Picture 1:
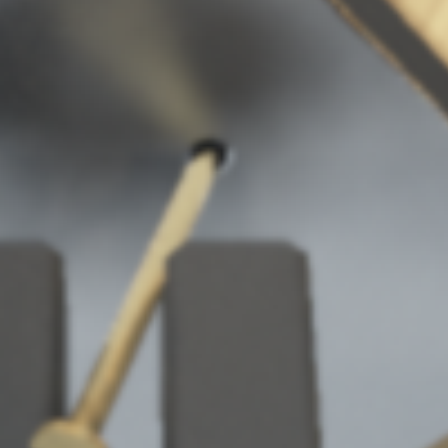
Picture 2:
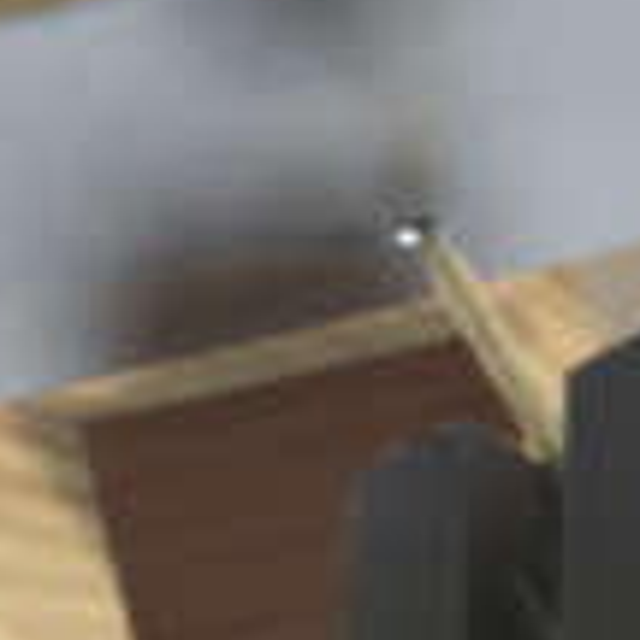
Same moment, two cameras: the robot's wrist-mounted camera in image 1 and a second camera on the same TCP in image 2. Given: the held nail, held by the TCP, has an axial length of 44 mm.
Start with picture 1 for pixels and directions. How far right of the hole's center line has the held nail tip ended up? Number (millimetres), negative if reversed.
0.1
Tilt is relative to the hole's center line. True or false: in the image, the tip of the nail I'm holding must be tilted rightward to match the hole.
False
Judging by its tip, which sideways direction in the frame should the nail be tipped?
Left
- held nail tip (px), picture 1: (209, 153)
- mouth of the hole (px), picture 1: (209, 157)
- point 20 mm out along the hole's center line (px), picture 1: (222, 277)
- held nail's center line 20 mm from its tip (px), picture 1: (156, 271)
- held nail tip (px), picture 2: (425, 232)
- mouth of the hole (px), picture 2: (418, 229)
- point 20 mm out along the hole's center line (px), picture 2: (493, 470)
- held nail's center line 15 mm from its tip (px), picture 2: (517, 382)
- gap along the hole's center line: 0.2 mm
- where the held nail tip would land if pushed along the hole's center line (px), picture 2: (424, 230)
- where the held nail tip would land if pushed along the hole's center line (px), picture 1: (209, 151)
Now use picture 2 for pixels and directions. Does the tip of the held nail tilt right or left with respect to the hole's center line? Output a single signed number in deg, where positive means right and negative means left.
-12.5
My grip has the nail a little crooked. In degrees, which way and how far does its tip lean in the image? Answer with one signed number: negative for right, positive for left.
12.5°
